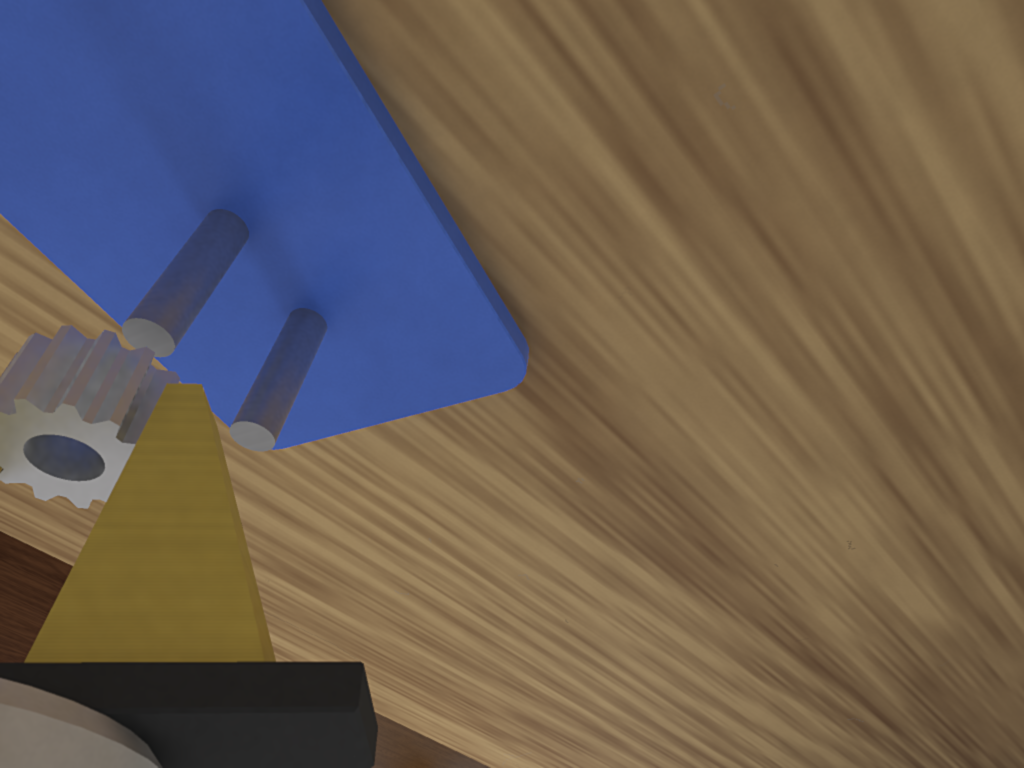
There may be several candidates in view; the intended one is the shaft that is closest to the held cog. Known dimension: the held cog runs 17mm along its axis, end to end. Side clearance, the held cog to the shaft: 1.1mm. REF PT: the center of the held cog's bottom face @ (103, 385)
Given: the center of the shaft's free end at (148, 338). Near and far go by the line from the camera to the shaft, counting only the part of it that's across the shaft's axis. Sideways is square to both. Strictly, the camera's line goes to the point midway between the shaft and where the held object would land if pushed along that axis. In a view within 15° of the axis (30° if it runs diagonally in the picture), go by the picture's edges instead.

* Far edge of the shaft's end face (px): (139, 350)
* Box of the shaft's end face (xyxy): [122, 318, 174, 357]
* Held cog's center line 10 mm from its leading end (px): (82, 426)
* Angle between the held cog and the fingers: 0 deg
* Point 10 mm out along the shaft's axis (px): (122, 374)
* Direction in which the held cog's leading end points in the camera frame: [-0.03, -0.71, 0.70]
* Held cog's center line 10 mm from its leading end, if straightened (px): (73, 426)
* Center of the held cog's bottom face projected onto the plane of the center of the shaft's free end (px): (138, 337)

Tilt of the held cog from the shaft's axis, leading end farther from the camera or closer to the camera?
Farther

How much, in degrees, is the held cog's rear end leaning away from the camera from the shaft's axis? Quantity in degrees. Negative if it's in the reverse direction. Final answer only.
-6
